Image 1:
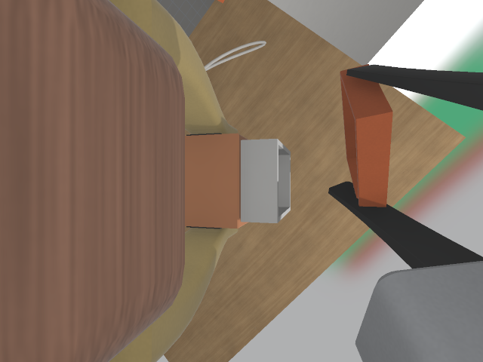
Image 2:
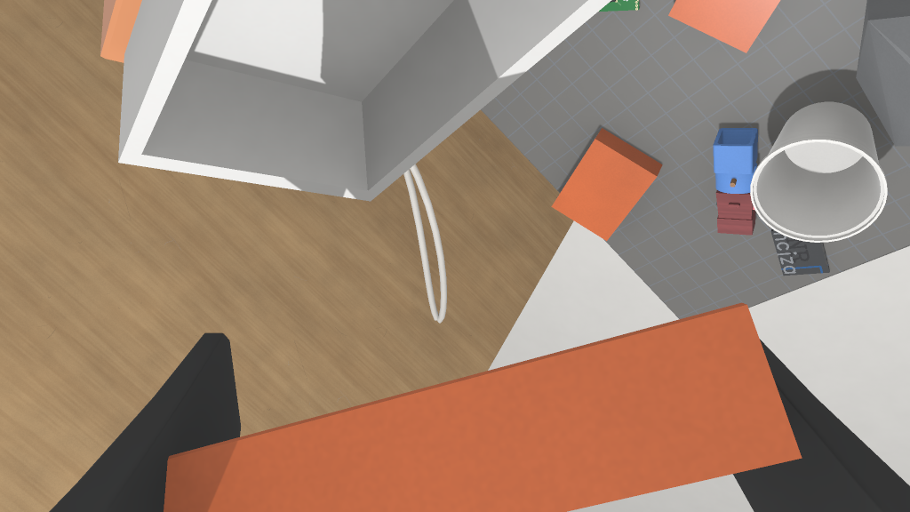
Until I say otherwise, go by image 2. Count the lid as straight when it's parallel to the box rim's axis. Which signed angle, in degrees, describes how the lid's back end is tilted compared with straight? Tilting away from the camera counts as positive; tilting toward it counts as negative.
+3°

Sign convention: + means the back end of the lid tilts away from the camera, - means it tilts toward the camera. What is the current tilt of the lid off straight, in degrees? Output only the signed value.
+3

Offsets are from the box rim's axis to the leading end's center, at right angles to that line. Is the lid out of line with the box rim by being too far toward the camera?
No

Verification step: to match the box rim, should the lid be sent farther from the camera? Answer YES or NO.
NO

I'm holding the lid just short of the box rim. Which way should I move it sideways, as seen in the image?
Left.

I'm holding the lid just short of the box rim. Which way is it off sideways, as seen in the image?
Right.

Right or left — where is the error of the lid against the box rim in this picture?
Right

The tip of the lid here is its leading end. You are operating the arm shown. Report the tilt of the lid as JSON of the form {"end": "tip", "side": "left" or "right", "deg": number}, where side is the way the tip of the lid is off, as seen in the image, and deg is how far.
{"end": "tip", "side": "left", "deg": 8}

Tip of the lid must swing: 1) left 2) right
2
